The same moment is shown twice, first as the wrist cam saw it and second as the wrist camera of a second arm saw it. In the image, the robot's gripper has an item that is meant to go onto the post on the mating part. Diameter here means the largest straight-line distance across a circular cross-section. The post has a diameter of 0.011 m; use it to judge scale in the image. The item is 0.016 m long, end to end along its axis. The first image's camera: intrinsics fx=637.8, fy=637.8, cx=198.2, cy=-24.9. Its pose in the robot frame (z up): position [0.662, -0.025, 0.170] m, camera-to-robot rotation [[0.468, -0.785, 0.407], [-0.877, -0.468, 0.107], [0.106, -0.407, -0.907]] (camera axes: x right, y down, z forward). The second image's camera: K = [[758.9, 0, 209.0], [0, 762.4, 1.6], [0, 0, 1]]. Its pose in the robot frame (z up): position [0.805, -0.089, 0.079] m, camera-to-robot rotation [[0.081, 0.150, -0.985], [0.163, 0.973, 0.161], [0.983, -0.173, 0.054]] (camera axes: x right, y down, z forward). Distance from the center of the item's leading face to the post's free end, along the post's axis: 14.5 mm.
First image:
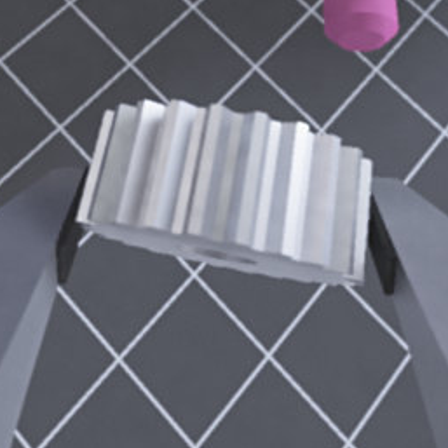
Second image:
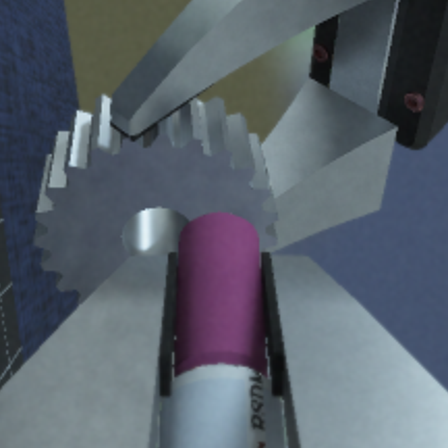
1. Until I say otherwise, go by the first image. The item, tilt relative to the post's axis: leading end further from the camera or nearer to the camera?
nearer
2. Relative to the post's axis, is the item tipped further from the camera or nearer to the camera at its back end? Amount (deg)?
3° further
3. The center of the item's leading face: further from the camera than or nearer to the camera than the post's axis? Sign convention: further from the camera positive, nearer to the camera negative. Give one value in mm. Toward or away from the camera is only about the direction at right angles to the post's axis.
+7.5
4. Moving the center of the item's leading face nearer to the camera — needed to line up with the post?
yes
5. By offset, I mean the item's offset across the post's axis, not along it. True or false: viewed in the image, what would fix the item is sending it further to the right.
True
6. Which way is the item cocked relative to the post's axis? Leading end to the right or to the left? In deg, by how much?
7° right
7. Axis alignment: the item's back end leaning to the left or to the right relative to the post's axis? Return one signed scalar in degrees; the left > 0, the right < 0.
+7
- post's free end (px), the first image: (361, 41)
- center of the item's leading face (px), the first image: (233, 147)
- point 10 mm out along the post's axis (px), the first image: (366, 103)
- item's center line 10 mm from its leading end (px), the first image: (222, 214)
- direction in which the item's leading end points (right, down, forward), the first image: [0.19, -0.87, 0.46]
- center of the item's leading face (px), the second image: (157, 236)
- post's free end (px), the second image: (218, 229)
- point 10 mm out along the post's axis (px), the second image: (218, 177)
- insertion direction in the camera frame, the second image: [0.00, 0.54, -0.84]
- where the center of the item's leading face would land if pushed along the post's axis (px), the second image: (152, 311)
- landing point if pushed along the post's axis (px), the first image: (237, 61)
